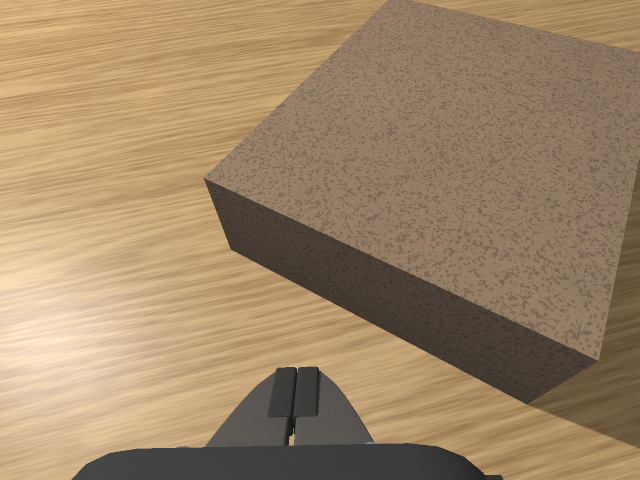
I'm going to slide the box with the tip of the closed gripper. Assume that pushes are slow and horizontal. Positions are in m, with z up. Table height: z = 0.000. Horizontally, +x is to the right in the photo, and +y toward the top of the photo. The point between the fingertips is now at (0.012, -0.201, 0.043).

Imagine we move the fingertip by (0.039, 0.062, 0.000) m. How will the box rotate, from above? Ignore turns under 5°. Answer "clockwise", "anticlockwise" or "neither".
neither

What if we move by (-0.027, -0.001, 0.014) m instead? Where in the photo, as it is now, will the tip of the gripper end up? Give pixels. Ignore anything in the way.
(199, 364)

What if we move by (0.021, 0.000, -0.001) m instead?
(367, 376)

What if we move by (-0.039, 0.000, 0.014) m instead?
(157, 362)
